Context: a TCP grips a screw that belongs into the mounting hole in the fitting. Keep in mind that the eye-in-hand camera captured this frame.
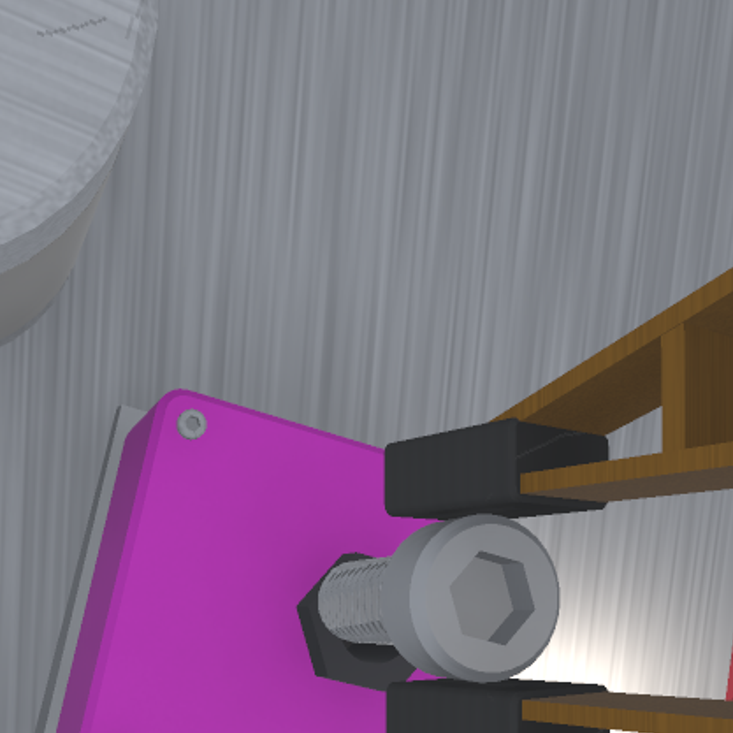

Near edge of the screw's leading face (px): (316, 601)

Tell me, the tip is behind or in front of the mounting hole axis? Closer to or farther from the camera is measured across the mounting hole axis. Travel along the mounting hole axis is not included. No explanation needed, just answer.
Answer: In front

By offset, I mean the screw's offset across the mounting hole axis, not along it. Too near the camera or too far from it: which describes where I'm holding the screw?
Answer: Too near the camera.
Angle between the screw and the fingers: 20.2 degrees
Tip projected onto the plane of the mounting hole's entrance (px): (341, 602)
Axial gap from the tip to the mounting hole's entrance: 4 mm
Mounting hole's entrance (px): (375, 623)
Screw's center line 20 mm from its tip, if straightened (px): (421, 600)
